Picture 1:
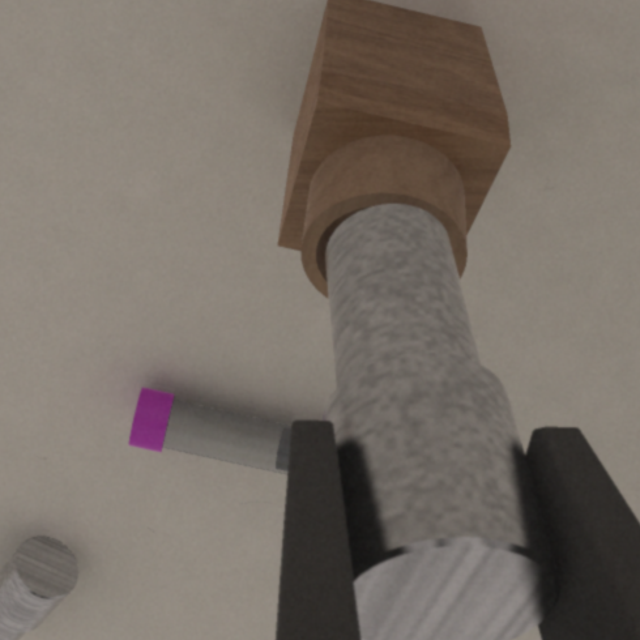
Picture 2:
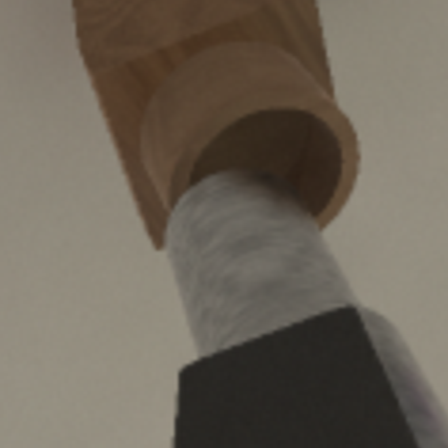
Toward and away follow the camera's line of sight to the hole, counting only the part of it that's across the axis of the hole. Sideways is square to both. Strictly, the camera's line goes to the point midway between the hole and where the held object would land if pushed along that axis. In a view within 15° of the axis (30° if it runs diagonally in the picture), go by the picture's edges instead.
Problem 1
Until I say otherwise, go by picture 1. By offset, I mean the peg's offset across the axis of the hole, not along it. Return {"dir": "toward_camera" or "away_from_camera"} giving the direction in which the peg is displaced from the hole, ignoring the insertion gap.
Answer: {"dir": "toward_camera"}

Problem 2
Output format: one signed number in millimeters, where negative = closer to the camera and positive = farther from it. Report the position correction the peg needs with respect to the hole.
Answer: 6

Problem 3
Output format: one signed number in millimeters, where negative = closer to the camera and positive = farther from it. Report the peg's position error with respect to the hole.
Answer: -6

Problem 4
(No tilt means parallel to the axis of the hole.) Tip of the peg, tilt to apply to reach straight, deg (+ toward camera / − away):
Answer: 4°

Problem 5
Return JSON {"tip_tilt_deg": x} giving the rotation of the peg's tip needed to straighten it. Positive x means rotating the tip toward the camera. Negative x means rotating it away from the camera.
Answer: {"tip_tilt_deg": 4}

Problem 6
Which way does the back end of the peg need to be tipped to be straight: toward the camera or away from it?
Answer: The back end needs to be tipped away from the camera.

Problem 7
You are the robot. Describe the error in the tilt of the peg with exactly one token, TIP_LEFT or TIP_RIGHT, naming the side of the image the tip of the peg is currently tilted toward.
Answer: TIP_LEFT

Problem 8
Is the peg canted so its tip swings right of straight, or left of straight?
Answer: Left

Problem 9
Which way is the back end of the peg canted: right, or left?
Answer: It's canted right.
